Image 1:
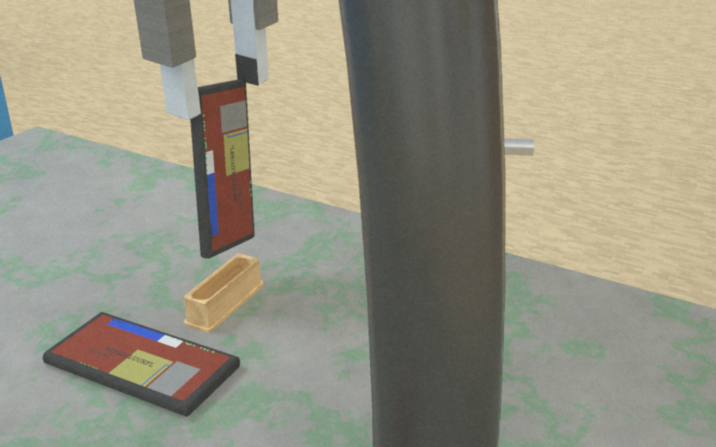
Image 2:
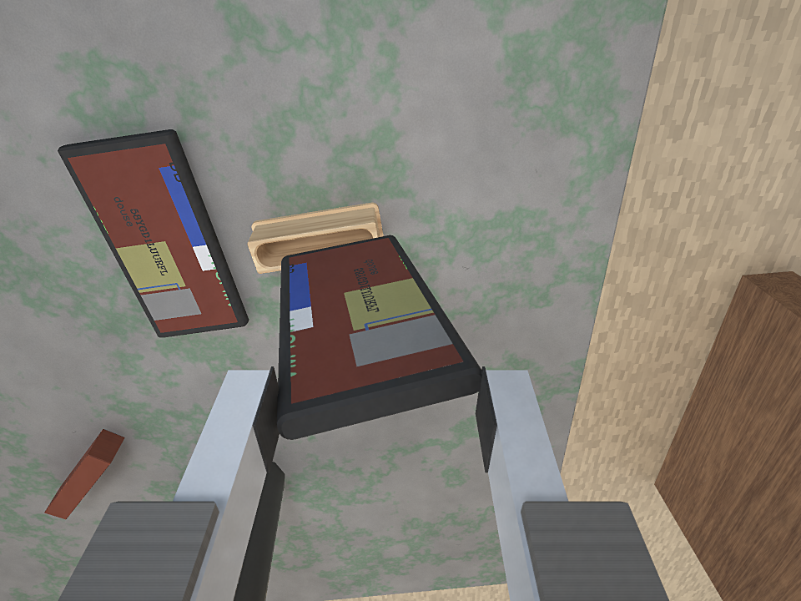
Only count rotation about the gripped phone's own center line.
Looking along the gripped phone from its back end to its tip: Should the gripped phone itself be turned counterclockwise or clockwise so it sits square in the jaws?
Clockwise
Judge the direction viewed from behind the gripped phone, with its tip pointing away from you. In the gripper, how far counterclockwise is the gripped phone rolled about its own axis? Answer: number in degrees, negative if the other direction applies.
7.5
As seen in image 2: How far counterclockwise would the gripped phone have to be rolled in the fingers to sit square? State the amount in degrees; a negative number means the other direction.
-7.5
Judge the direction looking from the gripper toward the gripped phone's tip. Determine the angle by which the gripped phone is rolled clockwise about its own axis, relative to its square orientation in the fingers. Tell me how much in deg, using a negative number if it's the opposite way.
-7.5
